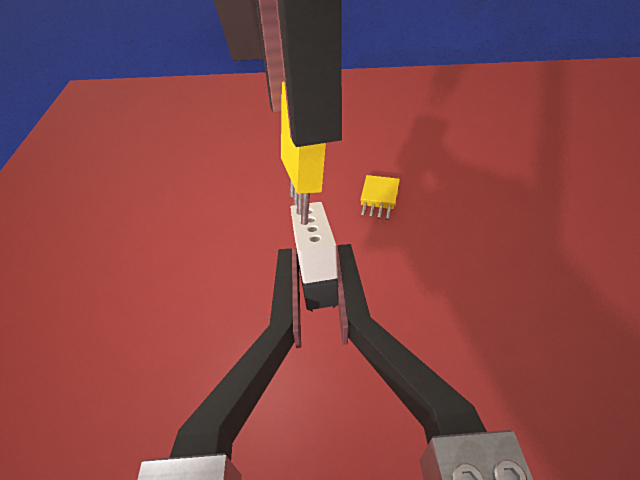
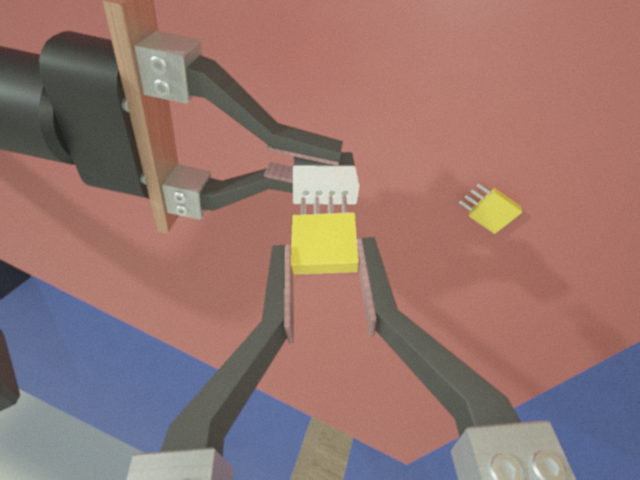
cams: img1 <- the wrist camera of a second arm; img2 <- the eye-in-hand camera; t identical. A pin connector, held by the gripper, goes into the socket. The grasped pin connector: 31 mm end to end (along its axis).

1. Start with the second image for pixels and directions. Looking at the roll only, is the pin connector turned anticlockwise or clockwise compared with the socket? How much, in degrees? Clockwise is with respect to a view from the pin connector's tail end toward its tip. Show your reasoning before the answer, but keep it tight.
Across its tip, its midline runs from [300, 198] to [346, 196]
Matched to the socket, that would run from [300, 197] to [346, 198]
So it's rolled about 6° anticlockwise
Answer: Anticlockwise, 6°
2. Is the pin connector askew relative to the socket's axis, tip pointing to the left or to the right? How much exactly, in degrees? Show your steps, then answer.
Tip at [323, 197]
30 mm back along its center line: [324, 265]
If it were straight, that would be at [328, 257]
The difference has a component of 4.9 px to the left
At about 3.12 px/mm, that's 4.9 / 3.12 = 1.6 mm
Its tail end leans asin(1.6 / 30) = 3° that way, so its tip points to the right
Answer: Right, 3°
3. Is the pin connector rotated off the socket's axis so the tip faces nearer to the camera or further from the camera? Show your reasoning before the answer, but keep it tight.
If it were straight, the pin connector would be seen about 39° from end-on
It's seen about 47° from end-on
Its tail end leans 47 - 39 = 8° further from the camera, so its tip points nearer to the camera
Answer: Nearer
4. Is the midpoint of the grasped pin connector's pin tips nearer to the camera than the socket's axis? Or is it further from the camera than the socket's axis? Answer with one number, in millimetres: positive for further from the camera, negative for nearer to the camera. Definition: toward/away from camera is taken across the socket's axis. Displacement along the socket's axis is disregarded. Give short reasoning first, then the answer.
The second image: tip at [323, 197], socket at [325, 193]
The first image: tip at [298, 208], socket at [311, 224]
Let g be the gap along the axis, d the offset away from the second image's camera, and s the offset to the right in the second image
s ≈ -0.9 mm
In the second image it looks 1.4 mm out along the axis: 0.62 g + 0.78 d = 1.4
In the first image it looks -3.2 mm across the axis (right is positive): 0.98 d - 0.21 s = -3.2
Solving: g = 6.6 mm, d = -3.5 mm
Answer: -3.5
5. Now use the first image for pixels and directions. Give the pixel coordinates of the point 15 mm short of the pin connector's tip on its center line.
[300, 158]
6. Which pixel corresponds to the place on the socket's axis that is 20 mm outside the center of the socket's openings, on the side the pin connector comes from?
[304, 160]
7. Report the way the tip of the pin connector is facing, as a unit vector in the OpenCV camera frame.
[-0.07, 0.81, 0.58]
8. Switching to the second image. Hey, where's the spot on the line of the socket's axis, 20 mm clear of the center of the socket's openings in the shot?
[329, 229]
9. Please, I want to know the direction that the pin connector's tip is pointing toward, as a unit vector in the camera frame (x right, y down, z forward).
[-0.01, -0.80, 0.59]
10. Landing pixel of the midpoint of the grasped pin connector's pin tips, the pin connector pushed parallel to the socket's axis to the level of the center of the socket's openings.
[322, 186]
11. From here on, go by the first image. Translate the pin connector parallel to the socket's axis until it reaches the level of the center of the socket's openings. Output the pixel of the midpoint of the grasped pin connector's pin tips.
[300, 228]
